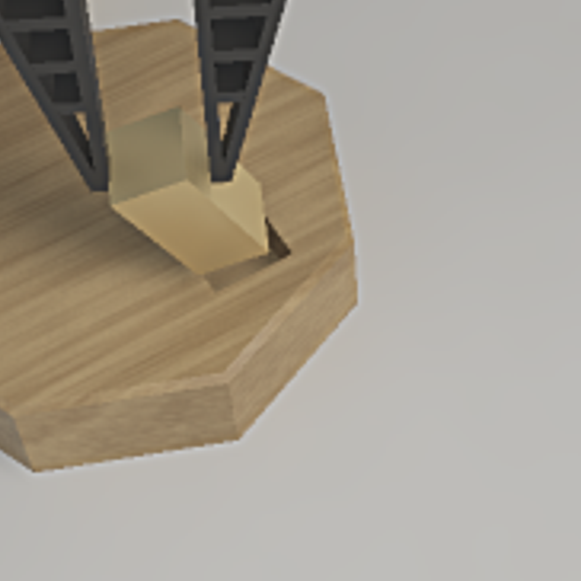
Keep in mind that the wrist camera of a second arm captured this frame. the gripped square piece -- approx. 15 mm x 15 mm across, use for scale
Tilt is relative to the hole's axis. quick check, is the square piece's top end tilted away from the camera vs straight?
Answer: no

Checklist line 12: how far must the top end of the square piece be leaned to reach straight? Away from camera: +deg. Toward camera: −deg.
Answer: 9°

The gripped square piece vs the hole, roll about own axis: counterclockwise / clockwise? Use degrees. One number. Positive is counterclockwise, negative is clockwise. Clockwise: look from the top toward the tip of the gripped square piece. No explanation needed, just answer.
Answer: -26

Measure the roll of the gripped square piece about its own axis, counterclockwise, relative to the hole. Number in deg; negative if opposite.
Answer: -26

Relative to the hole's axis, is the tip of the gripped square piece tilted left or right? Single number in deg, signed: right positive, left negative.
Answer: 22

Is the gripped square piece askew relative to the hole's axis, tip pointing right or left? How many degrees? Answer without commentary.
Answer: 22° right
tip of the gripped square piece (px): [229, 229]
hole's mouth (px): [232, 243]
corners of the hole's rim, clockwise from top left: [173, 233], [249, 195], [293, 253], [215, 293]
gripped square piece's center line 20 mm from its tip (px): [180, 186]
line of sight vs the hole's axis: 38°
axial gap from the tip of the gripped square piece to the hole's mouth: 6 mm
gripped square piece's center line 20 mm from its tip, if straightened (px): [218, 161]
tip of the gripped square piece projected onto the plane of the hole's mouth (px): [232, 248]
